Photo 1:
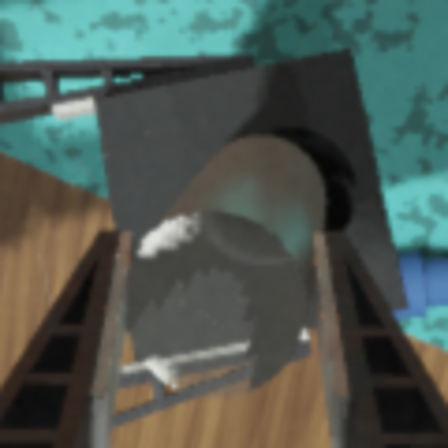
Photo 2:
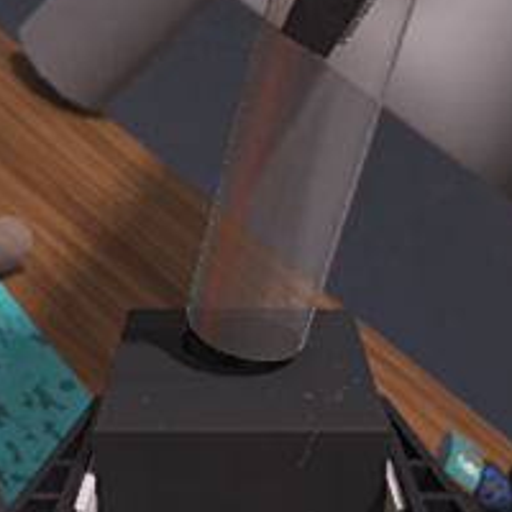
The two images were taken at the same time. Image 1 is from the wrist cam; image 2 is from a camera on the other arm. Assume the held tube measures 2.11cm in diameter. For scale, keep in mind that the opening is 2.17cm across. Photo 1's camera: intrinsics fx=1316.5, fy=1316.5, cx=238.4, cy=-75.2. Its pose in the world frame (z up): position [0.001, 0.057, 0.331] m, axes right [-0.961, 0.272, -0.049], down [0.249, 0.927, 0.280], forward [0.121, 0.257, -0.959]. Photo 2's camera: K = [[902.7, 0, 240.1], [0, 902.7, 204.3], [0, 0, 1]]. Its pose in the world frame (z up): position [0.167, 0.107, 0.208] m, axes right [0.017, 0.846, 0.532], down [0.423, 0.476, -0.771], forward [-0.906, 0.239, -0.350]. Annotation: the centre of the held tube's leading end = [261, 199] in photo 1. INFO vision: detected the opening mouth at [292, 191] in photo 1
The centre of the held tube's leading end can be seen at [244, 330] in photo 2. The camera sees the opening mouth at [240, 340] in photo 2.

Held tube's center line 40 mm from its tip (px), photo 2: [307, 115]
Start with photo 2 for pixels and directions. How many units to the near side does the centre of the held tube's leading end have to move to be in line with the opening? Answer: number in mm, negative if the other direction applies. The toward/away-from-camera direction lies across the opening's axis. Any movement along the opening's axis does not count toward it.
-5
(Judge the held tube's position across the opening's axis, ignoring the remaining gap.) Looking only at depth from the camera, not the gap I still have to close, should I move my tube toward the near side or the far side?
Toward the far side.
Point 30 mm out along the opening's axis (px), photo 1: [291, 172]
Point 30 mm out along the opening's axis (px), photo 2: [240, 179]
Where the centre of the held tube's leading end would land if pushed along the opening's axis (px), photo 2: [244, 353]
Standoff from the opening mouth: 4 mm
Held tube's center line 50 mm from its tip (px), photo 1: [229, 270]
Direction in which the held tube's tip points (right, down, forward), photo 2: [-0.24, 0.89, 0.38]
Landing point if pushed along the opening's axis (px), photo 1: [262, 201]
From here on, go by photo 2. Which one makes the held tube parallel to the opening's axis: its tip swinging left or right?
Right
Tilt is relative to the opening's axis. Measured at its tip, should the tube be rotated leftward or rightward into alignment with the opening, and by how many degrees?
Rightward, 14°
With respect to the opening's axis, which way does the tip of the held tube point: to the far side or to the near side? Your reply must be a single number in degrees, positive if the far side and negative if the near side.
+6
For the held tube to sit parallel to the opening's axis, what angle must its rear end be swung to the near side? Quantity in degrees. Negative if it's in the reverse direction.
-6
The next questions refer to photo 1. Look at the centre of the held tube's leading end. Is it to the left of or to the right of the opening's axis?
Left
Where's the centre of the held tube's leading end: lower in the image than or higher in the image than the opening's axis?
Lower
